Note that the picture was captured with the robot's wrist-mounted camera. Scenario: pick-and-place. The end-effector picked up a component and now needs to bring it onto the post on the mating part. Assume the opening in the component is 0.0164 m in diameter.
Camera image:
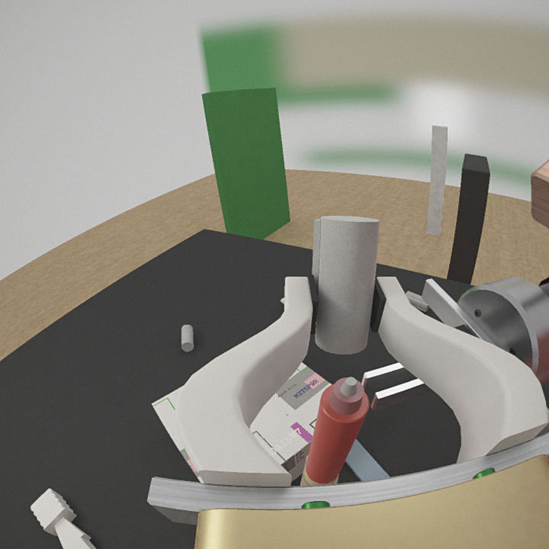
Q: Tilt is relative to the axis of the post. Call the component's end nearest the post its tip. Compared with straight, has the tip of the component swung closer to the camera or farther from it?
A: closer

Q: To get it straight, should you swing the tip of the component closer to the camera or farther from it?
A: farther

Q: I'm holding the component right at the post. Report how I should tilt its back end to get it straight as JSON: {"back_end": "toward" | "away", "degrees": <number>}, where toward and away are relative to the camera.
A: {"back_end": "toward", "degrees": 16}

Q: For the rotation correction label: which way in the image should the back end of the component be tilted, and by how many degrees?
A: Right, 5°

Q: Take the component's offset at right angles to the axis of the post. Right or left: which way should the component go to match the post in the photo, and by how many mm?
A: Right, 7.7 mm

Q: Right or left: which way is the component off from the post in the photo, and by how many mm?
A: Left, 7.7 mm

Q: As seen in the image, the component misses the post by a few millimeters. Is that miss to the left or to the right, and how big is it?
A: To the left, 7.7 mm
